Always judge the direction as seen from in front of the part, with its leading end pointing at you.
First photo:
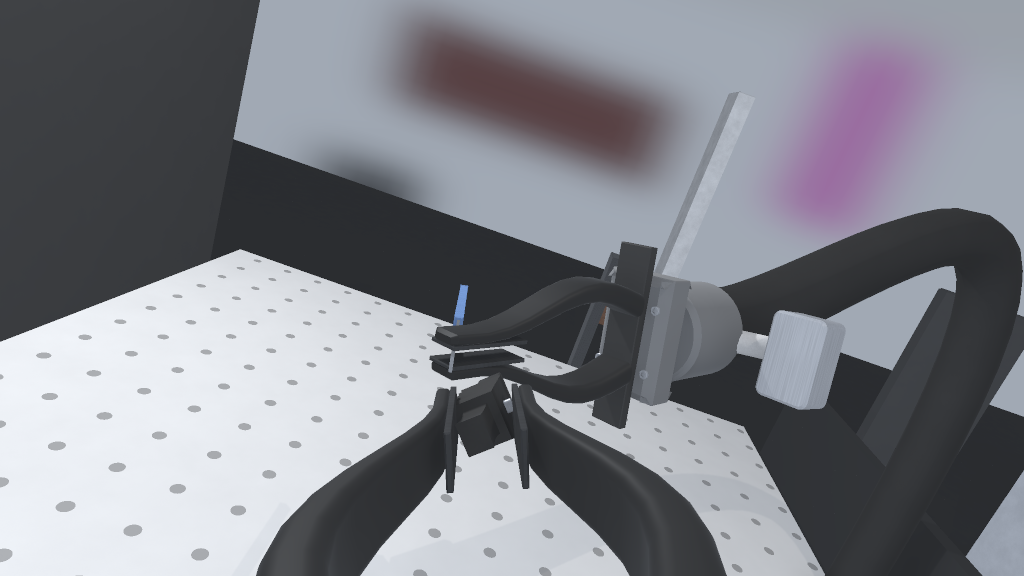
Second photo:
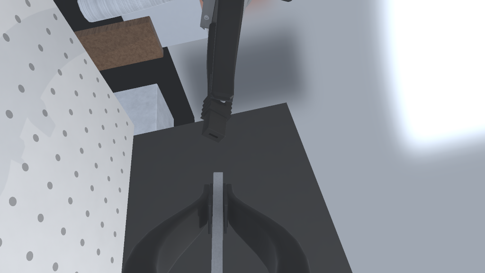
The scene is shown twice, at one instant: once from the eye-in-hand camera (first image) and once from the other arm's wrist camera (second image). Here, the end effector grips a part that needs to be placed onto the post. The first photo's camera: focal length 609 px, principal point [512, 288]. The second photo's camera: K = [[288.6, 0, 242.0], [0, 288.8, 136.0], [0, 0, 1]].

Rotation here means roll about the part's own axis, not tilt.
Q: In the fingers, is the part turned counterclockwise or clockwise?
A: clockwise
